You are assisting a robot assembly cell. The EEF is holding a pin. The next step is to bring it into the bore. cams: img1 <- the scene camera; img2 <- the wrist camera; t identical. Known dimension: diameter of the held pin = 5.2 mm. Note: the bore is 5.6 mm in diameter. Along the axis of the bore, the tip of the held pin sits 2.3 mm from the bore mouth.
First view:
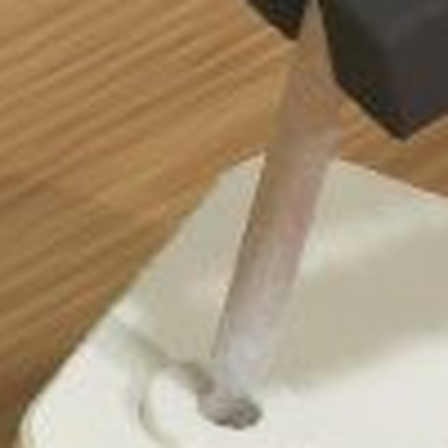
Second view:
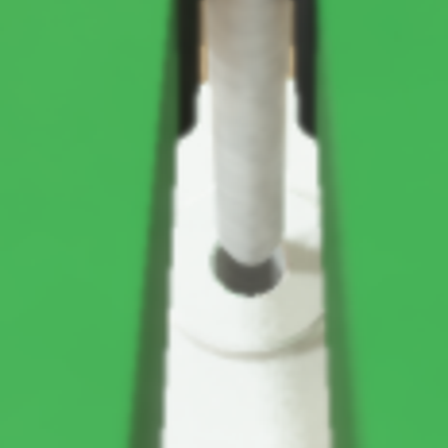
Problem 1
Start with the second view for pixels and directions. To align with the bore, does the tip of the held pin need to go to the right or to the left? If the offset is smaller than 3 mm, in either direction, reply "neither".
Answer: neither

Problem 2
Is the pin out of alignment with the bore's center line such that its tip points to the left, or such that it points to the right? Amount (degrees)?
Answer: 0 deg

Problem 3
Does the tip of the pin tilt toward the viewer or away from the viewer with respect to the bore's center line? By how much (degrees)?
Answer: 0 deg

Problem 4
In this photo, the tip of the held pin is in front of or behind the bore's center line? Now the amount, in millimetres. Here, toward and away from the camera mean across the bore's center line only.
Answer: 0 mm
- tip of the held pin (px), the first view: [233, 385]
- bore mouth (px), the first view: [228, 407]
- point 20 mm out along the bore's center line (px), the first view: [281, 217]
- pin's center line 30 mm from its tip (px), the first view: [315, 95]
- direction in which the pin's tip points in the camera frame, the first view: [-0.09, 0.76, 0.65]
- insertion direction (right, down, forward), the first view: [-0.09, 0.76, 0.64]
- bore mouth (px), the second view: [249, 261]
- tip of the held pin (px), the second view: [250, 246]
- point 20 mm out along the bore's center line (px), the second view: [249, 125]
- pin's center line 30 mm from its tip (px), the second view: [248, 22]
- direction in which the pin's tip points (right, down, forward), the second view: [0.01, 0.60, 0.80]
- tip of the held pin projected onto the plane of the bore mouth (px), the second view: [250, 260]
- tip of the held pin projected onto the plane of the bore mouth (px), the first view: [227, 406]
